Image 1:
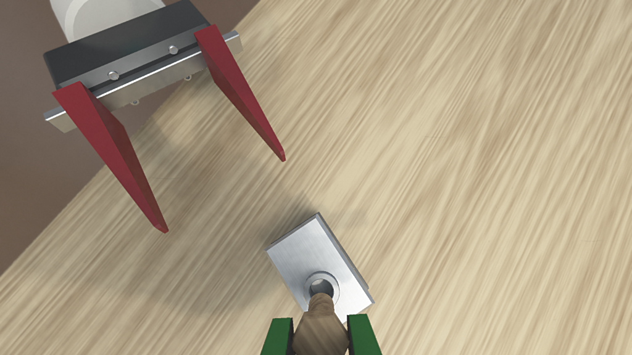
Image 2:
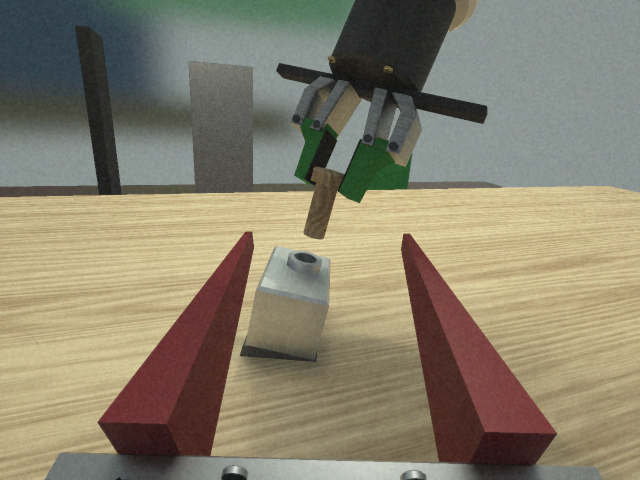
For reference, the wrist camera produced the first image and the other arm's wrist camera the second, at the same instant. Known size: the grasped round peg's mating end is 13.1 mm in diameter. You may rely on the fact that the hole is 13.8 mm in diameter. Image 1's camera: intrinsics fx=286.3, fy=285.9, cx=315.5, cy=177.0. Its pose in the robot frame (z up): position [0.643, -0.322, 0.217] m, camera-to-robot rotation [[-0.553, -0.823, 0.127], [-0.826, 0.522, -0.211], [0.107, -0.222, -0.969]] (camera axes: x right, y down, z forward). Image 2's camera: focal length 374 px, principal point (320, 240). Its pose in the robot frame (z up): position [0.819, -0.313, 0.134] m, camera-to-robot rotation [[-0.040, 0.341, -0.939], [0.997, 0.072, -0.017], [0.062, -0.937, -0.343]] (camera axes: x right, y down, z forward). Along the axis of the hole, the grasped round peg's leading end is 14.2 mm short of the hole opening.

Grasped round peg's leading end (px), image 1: (321, 305)
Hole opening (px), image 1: (321, 291)
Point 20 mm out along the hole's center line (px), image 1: (320, 302)
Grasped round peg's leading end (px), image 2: (313, 235)
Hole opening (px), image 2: (305, 257)
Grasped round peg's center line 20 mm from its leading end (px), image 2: (322, 203)
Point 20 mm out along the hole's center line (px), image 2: (312, 227)
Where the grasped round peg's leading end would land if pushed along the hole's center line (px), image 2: (308, 256)
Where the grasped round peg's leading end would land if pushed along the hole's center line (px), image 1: (321, 297)

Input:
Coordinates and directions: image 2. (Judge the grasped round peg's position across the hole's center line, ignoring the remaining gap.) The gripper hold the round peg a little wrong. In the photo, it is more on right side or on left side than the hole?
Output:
Right side

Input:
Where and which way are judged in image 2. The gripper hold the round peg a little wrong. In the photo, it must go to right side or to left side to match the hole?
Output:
Left side

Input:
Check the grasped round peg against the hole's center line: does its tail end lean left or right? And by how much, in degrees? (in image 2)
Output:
Right, 2°

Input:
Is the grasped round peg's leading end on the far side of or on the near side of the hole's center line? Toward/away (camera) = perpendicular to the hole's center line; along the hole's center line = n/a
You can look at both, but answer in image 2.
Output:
Far side

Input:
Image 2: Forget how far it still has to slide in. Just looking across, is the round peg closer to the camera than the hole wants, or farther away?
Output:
farther away

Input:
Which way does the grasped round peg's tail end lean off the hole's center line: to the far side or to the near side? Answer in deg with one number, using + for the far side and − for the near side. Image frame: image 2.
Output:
3

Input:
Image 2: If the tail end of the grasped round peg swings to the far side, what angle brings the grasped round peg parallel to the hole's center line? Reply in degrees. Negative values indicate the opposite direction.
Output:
-3
